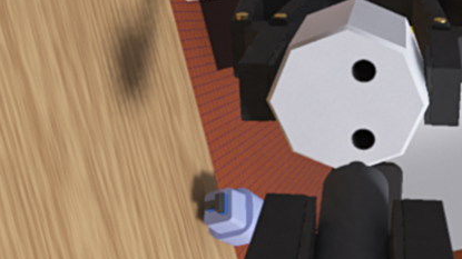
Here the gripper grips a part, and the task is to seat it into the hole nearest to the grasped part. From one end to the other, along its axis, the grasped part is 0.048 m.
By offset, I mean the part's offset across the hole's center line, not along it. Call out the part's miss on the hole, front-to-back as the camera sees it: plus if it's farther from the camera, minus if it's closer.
-4 mm
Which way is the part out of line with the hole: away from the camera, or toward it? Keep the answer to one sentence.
It is out of line toward the camera.
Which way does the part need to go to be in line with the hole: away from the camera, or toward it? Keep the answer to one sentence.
It needs to go away from the camera.
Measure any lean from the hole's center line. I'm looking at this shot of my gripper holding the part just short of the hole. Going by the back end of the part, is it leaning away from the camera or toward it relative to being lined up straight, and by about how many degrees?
Away from the camera, 11°
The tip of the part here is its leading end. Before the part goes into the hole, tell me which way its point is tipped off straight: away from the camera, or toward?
Toward
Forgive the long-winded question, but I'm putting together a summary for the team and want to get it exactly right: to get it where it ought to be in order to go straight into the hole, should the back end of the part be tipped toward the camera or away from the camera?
Toward
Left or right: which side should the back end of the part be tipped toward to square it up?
Left
